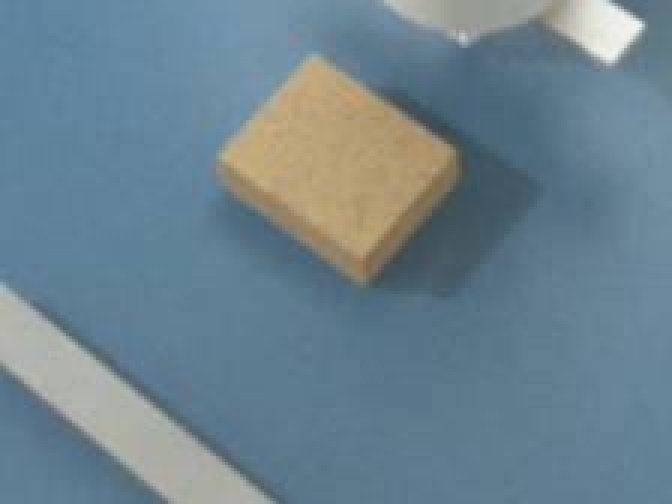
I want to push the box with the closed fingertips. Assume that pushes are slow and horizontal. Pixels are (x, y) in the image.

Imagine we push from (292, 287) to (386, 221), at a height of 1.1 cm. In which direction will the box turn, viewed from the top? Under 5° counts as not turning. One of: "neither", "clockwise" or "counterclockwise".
counterclockwise
